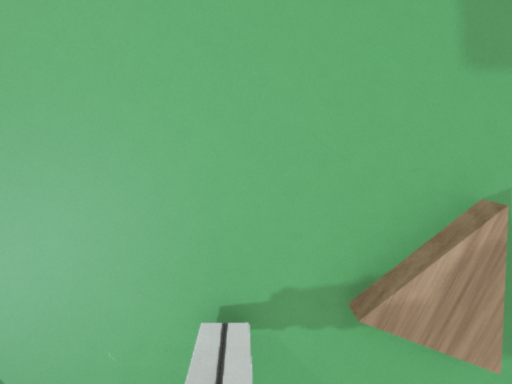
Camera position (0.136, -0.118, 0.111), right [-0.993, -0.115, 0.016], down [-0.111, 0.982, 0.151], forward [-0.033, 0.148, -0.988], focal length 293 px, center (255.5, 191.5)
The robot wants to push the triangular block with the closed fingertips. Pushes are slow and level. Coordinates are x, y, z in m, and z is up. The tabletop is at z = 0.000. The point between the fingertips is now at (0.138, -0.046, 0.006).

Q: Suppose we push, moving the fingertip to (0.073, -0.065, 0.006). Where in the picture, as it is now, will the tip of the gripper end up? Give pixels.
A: (398, 303)

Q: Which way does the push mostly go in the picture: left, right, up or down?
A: right

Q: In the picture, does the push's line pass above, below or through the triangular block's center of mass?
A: Through it

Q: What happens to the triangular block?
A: It slides along with almost no turn.
